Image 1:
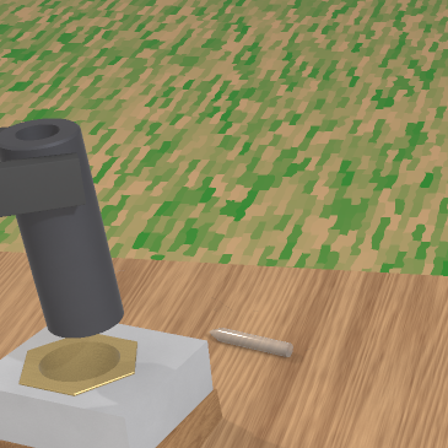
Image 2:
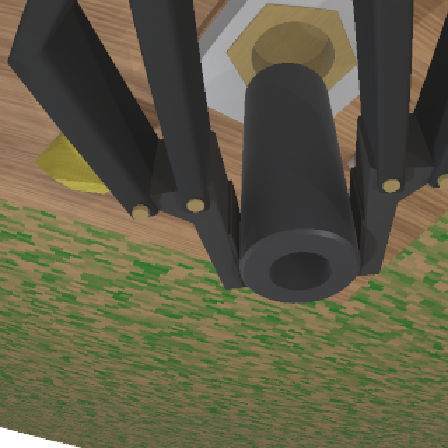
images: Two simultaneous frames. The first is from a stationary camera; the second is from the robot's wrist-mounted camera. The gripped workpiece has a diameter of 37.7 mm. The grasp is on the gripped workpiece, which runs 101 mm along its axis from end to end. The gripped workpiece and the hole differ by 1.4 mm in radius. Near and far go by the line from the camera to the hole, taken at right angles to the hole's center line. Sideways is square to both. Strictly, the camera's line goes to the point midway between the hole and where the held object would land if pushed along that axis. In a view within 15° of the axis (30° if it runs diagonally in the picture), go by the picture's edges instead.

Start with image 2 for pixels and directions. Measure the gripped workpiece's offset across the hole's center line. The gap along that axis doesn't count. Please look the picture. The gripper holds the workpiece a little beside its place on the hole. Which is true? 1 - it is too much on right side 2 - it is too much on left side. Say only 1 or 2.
2

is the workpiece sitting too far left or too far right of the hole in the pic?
too far left

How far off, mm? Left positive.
6 mm

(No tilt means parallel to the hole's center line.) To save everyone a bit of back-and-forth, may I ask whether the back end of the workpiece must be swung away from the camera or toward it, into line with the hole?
Away

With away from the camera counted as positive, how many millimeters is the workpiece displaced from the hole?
6 mm

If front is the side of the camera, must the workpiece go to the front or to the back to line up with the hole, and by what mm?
To the front, 6 mm.

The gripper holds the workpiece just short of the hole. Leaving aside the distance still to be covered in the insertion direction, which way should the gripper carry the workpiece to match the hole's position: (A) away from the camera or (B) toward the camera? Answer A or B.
B
